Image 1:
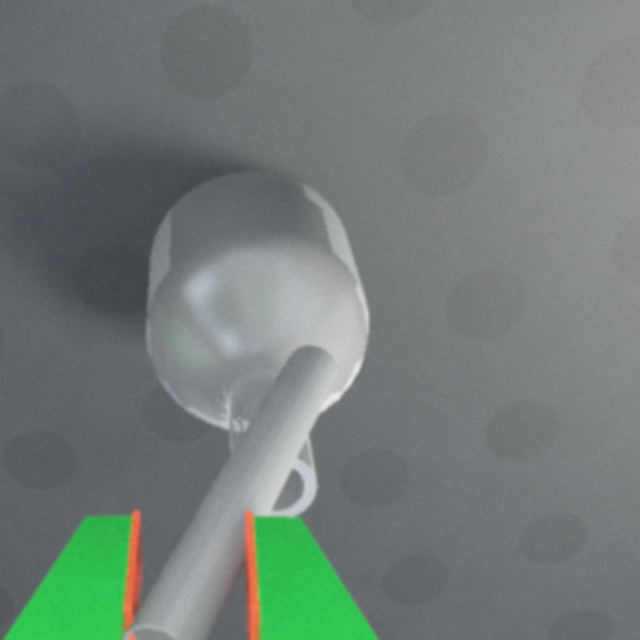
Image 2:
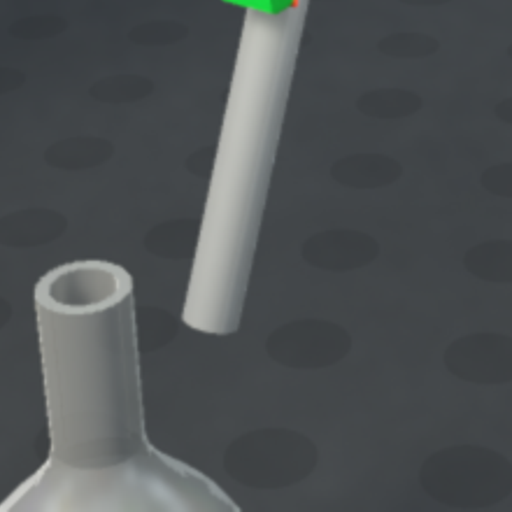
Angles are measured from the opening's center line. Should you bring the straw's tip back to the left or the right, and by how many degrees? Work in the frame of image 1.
The left, 18°
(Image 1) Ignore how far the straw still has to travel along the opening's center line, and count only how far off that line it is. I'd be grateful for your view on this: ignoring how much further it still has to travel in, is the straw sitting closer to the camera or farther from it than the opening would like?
closer
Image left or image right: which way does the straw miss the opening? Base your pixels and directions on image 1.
Image right
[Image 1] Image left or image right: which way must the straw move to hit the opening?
Image left
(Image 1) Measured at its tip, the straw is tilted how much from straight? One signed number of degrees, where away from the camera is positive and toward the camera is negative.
+8°
